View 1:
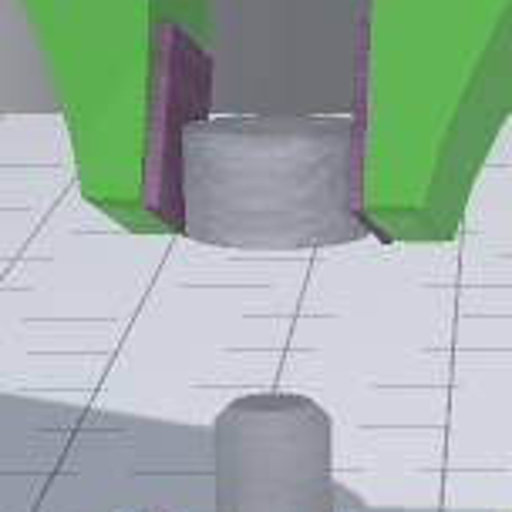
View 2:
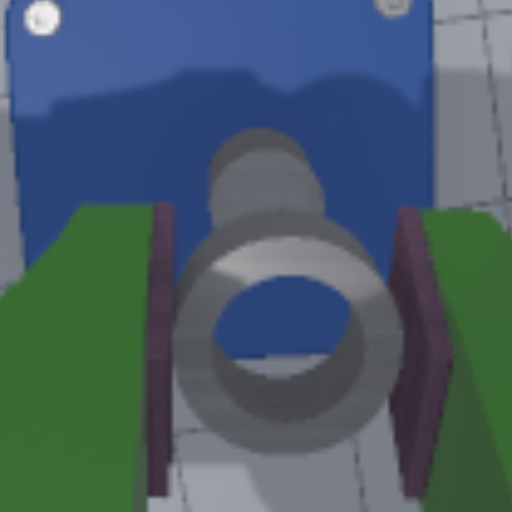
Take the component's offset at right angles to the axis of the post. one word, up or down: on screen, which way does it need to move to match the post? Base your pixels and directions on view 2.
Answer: up

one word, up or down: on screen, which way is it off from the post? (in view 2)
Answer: down

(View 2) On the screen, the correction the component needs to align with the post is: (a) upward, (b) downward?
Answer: (a) upward
